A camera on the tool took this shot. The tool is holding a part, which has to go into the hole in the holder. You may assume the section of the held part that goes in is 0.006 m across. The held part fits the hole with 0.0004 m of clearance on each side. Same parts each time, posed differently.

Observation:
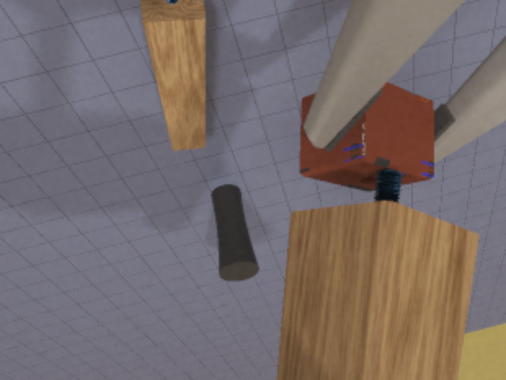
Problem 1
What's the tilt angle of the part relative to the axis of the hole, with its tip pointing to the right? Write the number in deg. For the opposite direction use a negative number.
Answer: +6
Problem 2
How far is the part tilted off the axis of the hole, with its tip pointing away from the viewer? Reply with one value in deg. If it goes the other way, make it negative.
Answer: +2
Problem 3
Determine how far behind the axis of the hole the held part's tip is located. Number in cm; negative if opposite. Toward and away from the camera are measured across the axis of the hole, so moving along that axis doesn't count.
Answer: -0.98
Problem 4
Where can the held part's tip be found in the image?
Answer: (389, 172)
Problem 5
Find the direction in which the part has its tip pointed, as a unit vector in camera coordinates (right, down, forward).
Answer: [0.13, -0.97, 0.21]

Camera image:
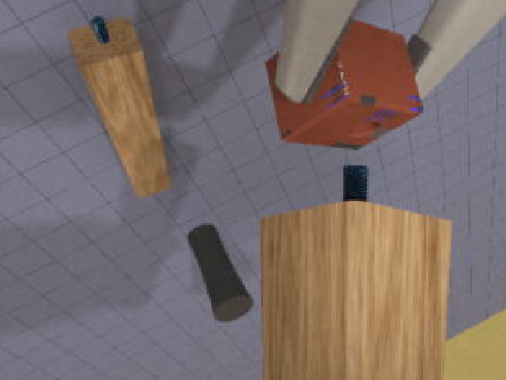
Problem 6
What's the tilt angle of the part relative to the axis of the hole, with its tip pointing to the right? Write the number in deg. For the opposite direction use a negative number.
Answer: +14
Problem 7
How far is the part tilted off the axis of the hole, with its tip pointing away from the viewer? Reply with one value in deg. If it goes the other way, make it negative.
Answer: -2
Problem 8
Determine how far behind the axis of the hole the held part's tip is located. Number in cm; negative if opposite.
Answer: +0.09
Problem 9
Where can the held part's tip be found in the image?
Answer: (355, 167)
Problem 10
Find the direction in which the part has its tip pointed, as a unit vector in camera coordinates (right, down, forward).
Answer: [0.02, -0.98, 0.18]

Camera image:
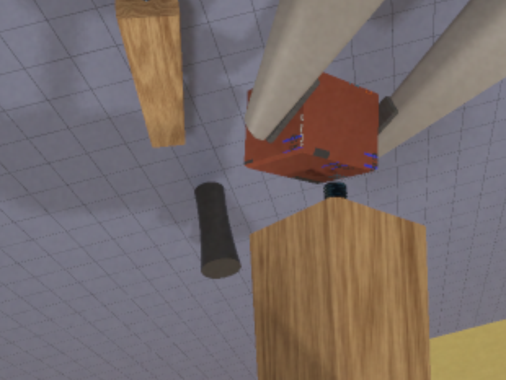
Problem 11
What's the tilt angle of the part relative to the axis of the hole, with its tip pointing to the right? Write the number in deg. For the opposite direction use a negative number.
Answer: -3
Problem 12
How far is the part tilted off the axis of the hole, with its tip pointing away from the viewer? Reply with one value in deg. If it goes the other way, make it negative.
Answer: +11
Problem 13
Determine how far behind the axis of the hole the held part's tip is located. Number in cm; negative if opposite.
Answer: +0.10
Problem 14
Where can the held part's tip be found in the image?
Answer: (335, 186)
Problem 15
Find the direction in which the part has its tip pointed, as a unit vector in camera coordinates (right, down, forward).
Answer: [-0.03, -0.93, 0.37]

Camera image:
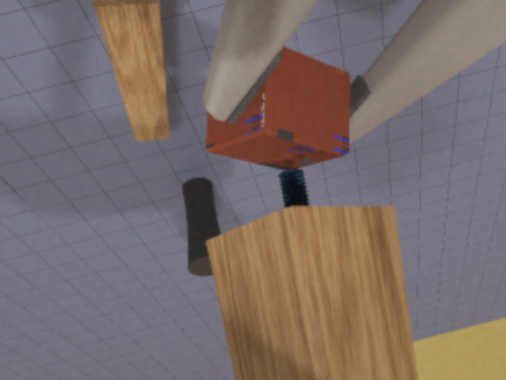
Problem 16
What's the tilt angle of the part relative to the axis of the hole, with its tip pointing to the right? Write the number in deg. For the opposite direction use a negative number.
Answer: -12
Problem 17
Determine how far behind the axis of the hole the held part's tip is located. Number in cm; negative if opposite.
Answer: -0.28
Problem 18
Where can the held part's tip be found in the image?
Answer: (291, 172)
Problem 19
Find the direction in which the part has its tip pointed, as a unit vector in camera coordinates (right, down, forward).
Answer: [-0.18, -0.97, 0.17]

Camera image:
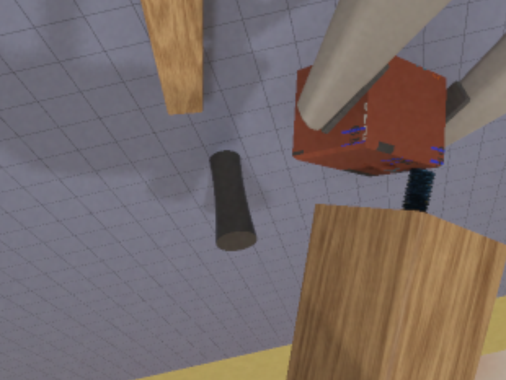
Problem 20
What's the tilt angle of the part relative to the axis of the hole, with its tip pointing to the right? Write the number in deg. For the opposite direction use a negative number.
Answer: +10
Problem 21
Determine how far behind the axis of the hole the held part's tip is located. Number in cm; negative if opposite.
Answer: +0.11
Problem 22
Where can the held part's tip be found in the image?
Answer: (422, 171)
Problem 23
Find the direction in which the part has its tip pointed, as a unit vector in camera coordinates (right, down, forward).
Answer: [0.22, -0.97, 0.11]
